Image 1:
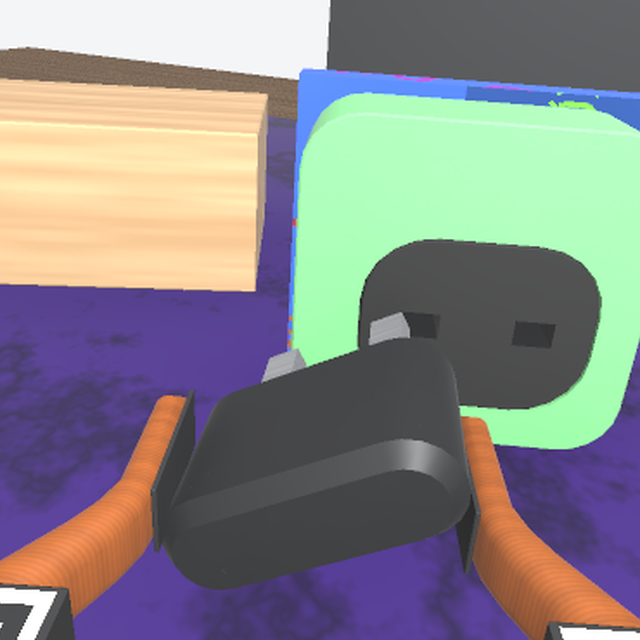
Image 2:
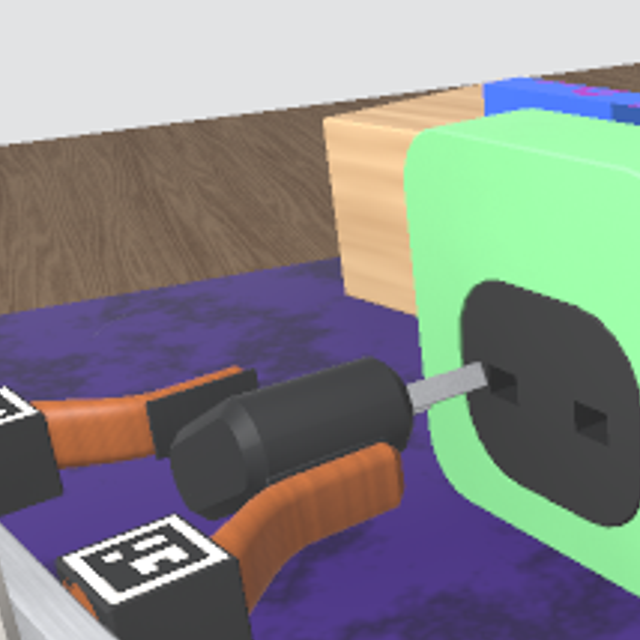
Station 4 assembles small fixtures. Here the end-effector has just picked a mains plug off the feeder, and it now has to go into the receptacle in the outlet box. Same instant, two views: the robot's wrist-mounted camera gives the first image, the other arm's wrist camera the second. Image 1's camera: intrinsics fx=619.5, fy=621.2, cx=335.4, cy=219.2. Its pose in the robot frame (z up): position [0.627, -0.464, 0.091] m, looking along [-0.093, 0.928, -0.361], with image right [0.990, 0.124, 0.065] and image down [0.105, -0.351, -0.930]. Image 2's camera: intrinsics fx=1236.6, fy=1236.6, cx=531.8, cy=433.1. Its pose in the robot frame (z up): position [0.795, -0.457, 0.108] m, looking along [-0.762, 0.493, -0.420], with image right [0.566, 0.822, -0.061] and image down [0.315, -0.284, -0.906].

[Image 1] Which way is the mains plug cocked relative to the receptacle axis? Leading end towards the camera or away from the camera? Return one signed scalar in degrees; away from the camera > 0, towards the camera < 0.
0
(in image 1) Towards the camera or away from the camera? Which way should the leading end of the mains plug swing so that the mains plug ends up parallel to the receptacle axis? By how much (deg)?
0°
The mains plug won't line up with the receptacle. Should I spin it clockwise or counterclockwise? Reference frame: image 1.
Spin it 28° clockwise.
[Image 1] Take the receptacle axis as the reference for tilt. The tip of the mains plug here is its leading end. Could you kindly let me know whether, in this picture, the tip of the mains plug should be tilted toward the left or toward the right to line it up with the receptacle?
The tip should be tilted toward the left.
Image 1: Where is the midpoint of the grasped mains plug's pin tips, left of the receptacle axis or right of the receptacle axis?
Left
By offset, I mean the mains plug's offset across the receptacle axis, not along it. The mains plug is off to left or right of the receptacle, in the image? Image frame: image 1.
Left
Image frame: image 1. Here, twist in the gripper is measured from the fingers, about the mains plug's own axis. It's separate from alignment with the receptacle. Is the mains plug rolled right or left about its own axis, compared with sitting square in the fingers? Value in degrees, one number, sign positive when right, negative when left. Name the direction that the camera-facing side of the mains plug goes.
-28
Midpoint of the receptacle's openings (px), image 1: [476, 330]
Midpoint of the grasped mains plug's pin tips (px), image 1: [338, 342]
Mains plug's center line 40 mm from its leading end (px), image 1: [311, 501]
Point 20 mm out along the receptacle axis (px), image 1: [495, 394]
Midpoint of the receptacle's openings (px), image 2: [545, 403]
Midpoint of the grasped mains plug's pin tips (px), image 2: [448, 388]
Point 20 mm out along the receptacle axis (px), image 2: [441, 442]
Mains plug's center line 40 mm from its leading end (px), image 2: [236, 458]
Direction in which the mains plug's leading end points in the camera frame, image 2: [0.81, -0.29, 0.51]
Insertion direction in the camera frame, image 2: [0.78, -0.31, 0.55]
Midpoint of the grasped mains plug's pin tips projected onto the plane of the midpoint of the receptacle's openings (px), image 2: [452, 387]
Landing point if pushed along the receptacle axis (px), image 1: [338, 340]
